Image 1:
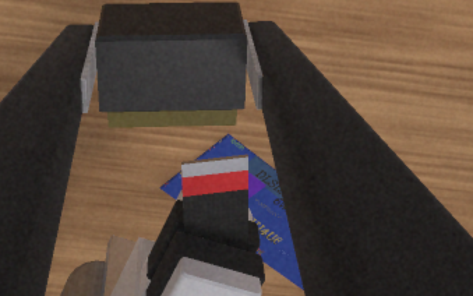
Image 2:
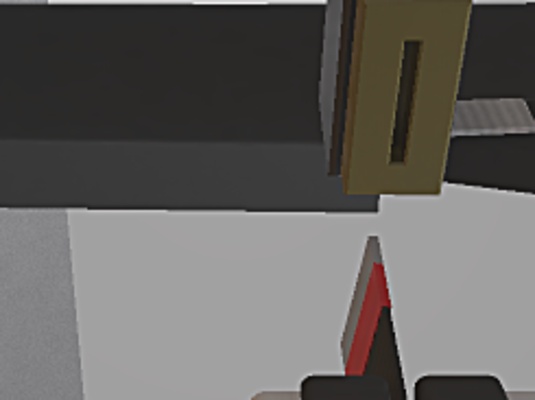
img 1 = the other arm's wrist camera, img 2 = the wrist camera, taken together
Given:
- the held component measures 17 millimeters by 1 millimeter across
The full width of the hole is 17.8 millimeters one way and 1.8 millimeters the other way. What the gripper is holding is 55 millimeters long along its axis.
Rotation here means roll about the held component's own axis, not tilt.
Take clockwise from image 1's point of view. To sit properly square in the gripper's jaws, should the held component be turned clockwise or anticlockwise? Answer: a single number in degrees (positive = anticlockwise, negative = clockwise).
-7
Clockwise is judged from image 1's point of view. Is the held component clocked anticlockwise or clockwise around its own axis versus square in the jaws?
Anticlockwise
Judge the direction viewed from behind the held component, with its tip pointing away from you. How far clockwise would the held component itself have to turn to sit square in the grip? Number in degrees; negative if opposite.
-7
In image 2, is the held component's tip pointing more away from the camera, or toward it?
Away
